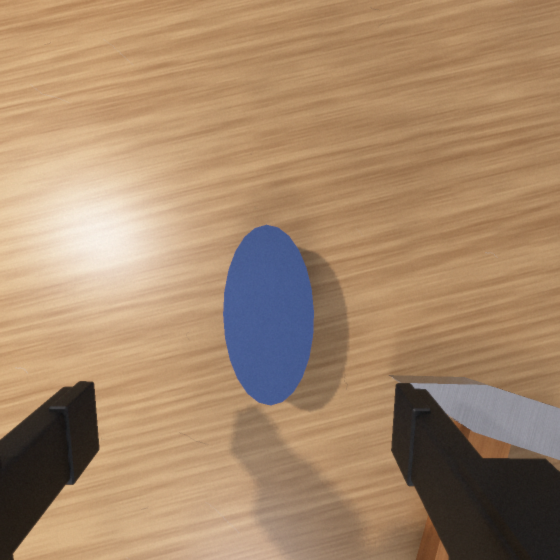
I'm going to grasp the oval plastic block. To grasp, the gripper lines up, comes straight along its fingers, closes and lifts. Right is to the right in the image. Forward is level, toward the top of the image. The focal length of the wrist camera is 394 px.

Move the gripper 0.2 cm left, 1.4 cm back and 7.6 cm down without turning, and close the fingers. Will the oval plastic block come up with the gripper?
No.
